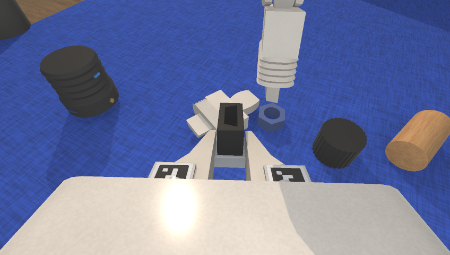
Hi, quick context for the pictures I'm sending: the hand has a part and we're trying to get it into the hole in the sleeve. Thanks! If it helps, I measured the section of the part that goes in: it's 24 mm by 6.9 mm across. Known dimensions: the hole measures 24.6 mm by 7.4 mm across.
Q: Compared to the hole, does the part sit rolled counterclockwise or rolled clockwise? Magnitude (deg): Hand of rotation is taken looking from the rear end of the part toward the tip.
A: clockwise, 6°

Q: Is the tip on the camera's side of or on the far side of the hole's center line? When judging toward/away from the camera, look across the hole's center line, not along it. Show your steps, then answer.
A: Tip at (270, 94), hole at (230, 115)
Gap along the axis ≈ 2.5 mm
Pushed straight in, it lands at (270, 98)
Its miss has a component of 19.1 px away from the camera
Scale that way ≈ 0.75 px/mm
Offset = 19.1 / 0.75 = 25.5 mm
Answer: far side

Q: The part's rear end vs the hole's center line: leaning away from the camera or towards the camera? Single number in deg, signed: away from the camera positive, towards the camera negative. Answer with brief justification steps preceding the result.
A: If it were straight, the part would be seen about 66° from end-on
It's seen about 66° from end-on
Its rear end leans 66 - 66 = 0°
Answer: 0

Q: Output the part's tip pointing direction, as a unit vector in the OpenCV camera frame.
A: [-0.01, 0.84, 0.54]
